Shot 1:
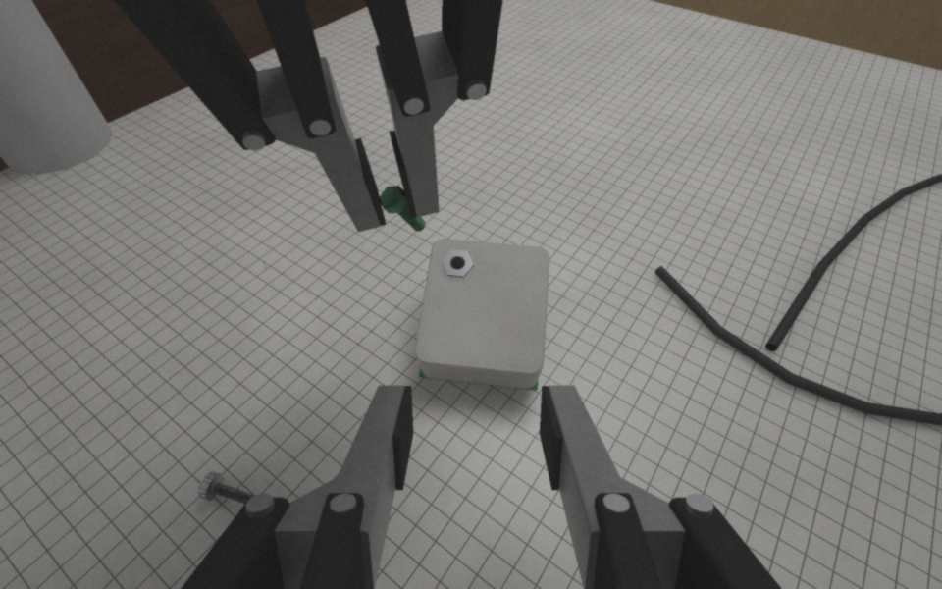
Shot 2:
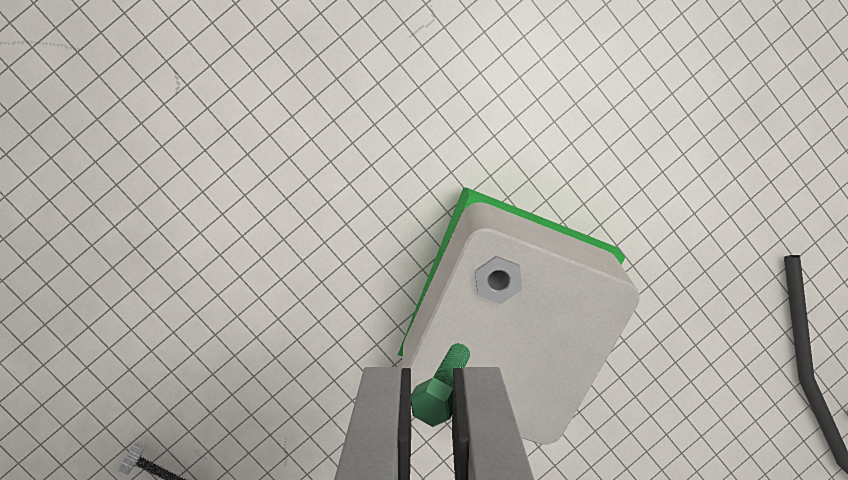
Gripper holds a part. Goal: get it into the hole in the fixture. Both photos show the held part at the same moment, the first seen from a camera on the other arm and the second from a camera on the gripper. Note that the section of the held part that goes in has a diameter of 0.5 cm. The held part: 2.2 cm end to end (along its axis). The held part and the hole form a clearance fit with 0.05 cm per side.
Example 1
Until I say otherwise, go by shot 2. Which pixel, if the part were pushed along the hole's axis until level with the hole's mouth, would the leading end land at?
(453, 283)

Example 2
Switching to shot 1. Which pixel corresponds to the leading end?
(419, 225)

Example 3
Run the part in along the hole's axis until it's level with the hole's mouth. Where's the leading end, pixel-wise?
(430, 271)

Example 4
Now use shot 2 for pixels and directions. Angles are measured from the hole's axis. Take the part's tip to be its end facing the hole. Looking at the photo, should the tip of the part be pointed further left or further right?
It should be pointed further left.

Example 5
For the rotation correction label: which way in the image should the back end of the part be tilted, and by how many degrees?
Right, 18°

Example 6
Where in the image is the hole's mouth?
(498, 280)

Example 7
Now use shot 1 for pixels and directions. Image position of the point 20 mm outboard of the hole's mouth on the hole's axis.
(455, 239)

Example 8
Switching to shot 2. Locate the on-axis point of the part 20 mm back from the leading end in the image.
(432, 402)

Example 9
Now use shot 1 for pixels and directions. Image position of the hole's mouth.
(457, 262)

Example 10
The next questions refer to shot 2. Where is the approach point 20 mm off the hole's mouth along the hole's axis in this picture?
(507, 314)

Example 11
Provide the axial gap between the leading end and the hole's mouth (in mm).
36.9 mm

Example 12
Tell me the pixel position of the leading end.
(460, 352)
